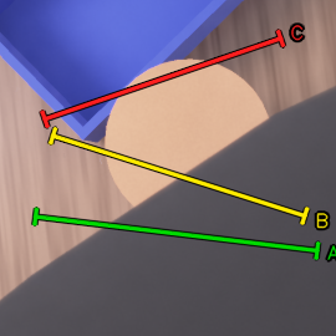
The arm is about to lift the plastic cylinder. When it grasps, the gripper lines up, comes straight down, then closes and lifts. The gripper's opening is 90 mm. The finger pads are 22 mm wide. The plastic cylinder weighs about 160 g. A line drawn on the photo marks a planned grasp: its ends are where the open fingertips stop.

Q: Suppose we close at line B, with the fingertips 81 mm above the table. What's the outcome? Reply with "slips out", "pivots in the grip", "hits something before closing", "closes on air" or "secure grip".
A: secure grip
